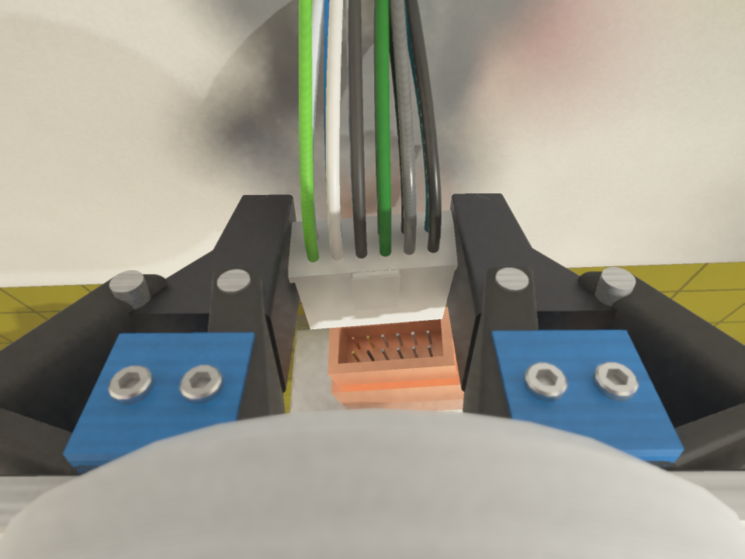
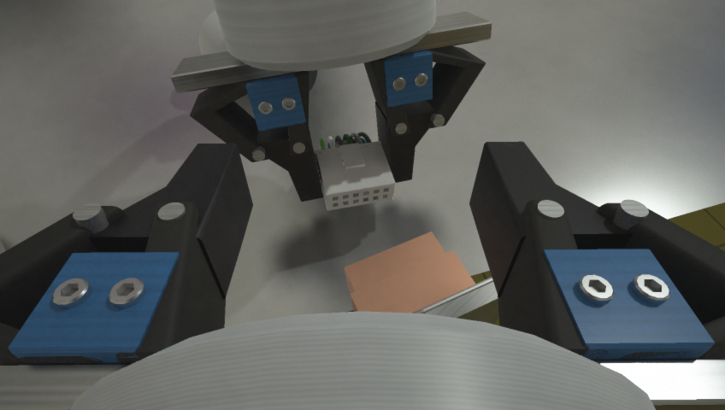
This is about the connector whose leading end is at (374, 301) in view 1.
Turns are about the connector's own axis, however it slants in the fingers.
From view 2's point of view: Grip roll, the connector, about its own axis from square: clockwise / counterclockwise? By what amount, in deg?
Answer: 4° clockwise
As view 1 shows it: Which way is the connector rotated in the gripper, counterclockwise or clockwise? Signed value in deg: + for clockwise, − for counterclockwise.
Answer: -4
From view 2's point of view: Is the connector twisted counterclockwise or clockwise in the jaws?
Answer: clockwise
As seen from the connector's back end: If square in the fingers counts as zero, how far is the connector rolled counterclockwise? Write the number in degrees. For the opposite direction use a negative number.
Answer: 4
